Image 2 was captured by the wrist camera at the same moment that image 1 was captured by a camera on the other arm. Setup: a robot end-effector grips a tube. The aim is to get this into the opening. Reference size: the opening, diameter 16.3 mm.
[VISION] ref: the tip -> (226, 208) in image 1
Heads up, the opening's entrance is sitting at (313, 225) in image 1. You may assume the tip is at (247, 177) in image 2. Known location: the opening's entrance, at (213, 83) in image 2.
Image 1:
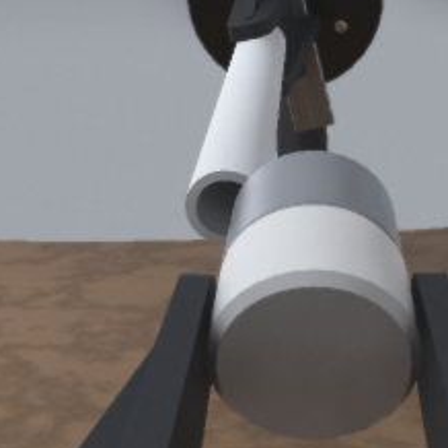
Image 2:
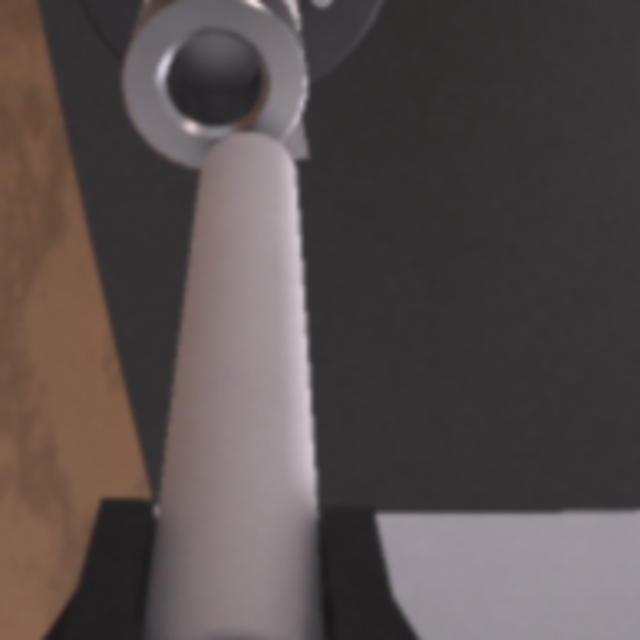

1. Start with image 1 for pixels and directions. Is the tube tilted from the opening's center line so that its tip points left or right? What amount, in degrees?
0°
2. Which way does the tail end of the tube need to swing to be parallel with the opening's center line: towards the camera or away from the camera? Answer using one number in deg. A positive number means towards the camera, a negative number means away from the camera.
0
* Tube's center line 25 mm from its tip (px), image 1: (237, 159)
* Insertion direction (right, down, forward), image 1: [-0.01, 0.23, -0.97]
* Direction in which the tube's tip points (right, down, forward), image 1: [-0.01, 0.22, -0.98]
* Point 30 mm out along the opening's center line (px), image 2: (207, 141)
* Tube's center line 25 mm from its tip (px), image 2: (246, 234)
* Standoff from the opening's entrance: 2.3 mm
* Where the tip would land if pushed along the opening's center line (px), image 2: (248, 172)
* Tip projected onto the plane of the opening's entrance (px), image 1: (225, 214)
